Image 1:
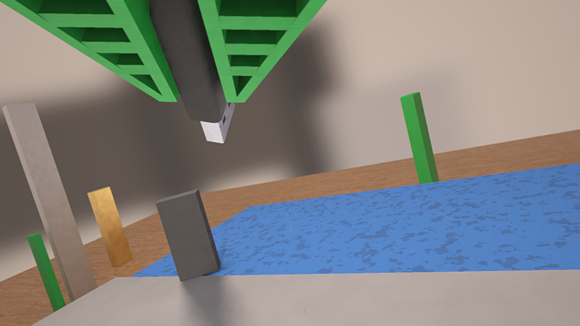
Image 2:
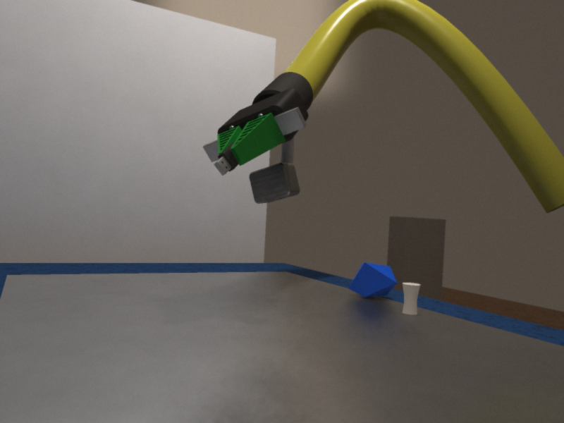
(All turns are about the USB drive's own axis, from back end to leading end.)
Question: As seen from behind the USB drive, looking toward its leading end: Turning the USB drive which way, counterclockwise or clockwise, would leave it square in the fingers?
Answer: Counterclockwise

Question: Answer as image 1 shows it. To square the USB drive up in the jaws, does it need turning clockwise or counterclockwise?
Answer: Counterclockwise

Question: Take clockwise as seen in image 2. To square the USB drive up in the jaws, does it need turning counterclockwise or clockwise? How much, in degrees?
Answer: Clockwise, 10°
